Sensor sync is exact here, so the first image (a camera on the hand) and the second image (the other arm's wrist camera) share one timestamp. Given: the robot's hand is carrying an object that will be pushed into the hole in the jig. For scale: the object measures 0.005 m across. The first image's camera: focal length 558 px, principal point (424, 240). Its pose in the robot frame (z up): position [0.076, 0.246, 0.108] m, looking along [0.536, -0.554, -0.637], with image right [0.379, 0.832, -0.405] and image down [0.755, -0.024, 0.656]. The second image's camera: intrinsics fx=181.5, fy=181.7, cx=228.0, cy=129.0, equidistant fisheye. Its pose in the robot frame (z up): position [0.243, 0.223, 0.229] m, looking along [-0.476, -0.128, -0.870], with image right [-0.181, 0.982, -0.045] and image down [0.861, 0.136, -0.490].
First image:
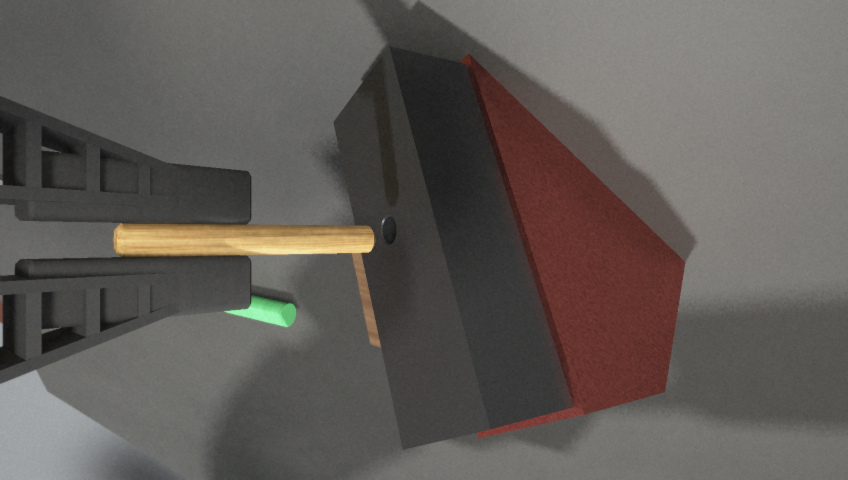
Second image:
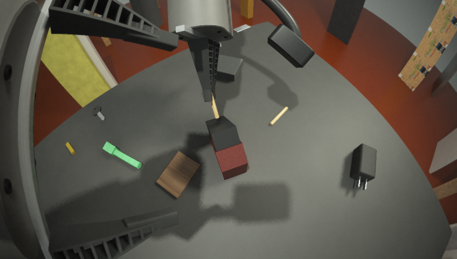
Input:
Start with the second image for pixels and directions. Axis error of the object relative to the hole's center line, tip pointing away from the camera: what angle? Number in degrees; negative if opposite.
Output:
+0.2

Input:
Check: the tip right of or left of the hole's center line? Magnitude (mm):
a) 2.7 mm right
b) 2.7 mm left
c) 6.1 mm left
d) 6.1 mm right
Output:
a

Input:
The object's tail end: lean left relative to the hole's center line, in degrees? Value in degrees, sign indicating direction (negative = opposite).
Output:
-0.3

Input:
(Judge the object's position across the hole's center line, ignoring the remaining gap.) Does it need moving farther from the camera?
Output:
Yes.

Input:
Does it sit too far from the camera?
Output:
No.
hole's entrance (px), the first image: (388, 229)
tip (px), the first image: (370, 239)
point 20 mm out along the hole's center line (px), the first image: (292, 229)
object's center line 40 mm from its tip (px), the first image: (132, 240)
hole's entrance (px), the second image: (216, 123)
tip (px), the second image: (217, 118)
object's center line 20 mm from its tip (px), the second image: (212, 102)
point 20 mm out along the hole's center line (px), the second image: (212, 107)
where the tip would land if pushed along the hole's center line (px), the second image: (218, 122)
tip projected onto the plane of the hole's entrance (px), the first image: (397, 239)
